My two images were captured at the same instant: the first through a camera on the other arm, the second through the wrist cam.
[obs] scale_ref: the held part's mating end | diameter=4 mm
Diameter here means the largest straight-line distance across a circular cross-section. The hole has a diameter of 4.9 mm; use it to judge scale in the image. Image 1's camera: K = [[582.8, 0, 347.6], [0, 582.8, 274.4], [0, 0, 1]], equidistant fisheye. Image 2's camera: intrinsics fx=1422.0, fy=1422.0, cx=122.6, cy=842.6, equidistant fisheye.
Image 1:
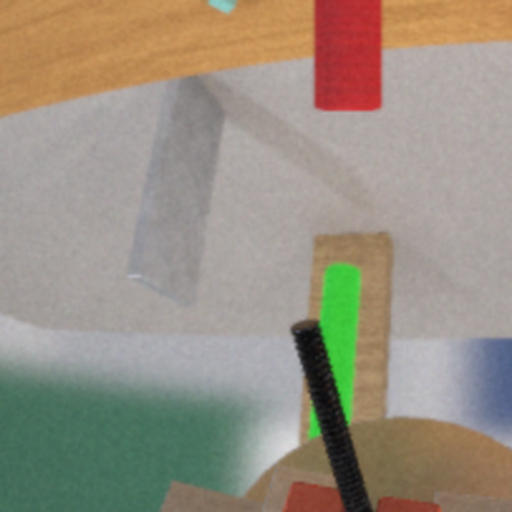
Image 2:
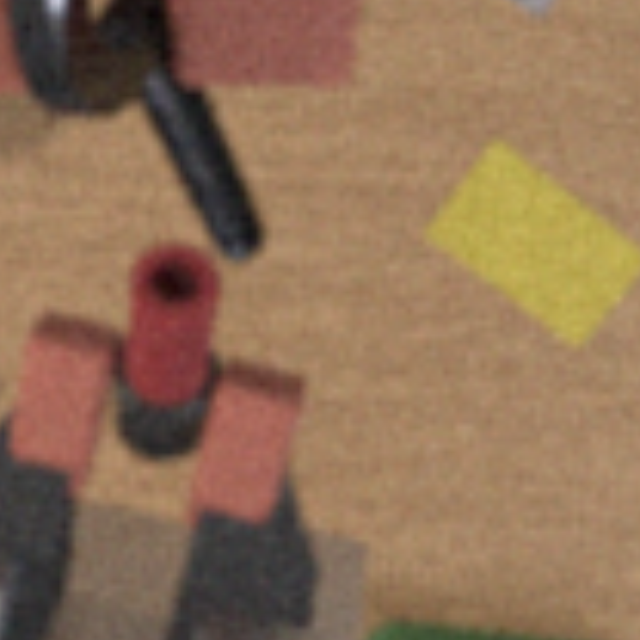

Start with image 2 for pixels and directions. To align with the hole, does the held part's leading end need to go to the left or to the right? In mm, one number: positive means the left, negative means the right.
4.5
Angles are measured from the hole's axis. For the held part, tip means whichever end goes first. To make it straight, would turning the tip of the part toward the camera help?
Yes
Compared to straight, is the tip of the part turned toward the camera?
No
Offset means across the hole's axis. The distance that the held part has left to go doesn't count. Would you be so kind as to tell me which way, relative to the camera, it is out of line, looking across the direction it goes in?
Toward the camera
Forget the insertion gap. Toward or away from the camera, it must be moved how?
Away from the camera
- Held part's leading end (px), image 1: (304, 323)
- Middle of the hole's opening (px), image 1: (348, 109)
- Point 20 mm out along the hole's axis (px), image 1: (348, 263)
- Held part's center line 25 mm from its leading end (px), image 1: (351, 488)
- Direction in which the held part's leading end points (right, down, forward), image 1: [-0.24, -0.95, -0.22]
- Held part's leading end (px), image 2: (240, 239)
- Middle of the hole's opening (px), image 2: (175, 280)
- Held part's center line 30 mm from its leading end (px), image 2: (135, 20)
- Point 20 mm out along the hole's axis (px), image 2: (186, 177)
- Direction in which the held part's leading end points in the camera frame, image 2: [0.25, -0.01, 0.97]
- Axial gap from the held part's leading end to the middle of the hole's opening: 25.7 mm
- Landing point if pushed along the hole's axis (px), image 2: (215, 364)
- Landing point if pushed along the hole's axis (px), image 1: (300, 112)
